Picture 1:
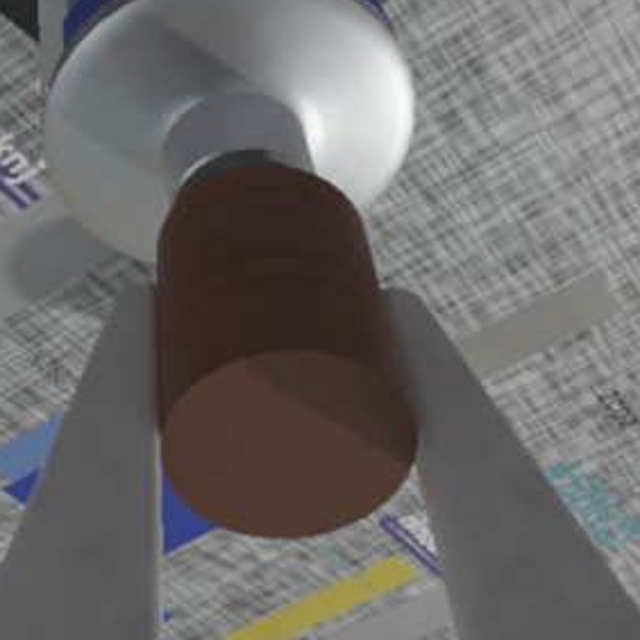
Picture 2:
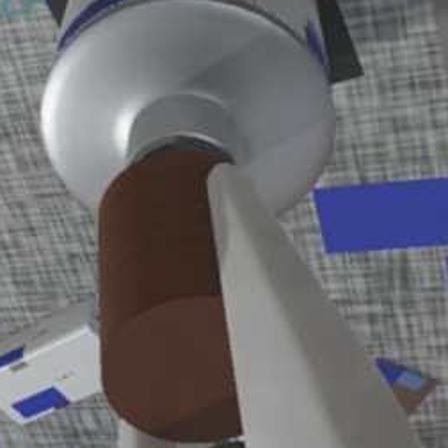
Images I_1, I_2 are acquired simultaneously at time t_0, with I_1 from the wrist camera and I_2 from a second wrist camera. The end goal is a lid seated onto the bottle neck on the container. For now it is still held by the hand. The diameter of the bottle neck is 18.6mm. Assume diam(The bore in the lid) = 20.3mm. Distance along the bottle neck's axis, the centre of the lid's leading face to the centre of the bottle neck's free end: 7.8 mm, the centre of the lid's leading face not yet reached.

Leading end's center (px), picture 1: (261, 250)
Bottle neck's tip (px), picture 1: (246, 206)
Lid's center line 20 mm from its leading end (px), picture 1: (277, 370)
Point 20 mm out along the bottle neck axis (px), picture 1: (273, 328)
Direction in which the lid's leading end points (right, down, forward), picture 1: [0.00, -0.47, 0.88]
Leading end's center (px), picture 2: (179, 217)
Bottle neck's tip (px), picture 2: (182, 182)
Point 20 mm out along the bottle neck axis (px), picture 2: (178, 271)
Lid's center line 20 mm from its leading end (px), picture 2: (192, 312)
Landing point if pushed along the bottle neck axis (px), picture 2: (181, 185)
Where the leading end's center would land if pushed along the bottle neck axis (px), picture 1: (251, 206)
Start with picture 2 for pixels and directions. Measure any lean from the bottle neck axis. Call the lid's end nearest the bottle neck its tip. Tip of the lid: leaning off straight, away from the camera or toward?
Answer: Away
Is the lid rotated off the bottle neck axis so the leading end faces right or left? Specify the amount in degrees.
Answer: 7° left
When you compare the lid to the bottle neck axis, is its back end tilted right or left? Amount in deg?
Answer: 7° right
